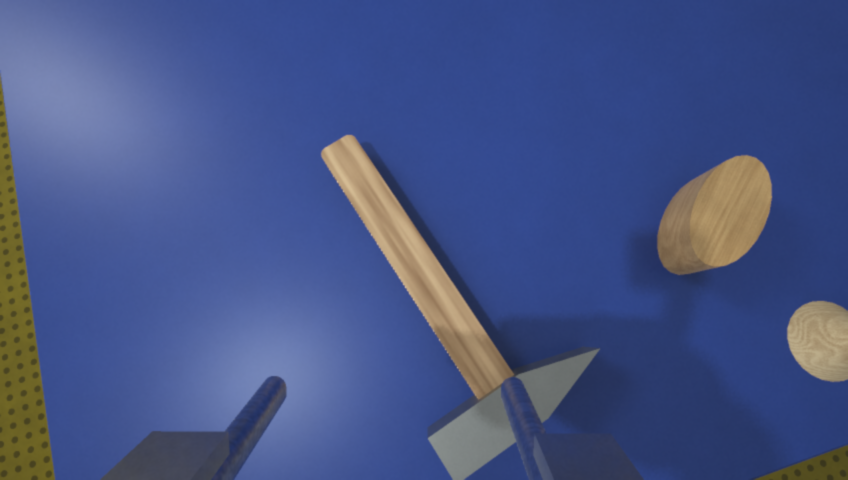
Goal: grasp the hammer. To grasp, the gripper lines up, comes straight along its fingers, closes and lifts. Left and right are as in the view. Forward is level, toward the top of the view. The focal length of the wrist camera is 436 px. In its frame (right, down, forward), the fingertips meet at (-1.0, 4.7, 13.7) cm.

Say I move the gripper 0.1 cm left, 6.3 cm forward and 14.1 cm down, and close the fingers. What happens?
It swings in the fingers, since they grip too far from its center of mass.

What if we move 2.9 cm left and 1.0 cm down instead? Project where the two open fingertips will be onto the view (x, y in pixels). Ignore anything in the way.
(210, 385) and (408, 386)

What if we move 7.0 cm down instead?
(333, 370) and (475, 370)

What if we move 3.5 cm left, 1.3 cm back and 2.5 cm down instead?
(210, 417) and (394, 418)

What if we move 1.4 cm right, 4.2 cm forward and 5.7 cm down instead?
(360, 278) and (505, 279)

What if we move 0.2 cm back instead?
(286, 397) and (500, 398)

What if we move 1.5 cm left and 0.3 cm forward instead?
(241, 380) and (453, 381)

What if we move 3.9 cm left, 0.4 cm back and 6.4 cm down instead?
(244, 379) and (391, 380)

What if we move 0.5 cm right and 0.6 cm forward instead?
(303, 369) and (515, 370)
